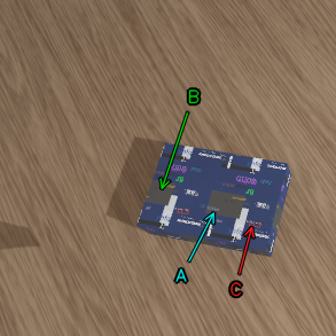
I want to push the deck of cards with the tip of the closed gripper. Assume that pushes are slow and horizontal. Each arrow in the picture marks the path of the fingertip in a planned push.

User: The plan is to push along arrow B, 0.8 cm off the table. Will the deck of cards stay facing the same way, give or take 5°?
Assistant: No.
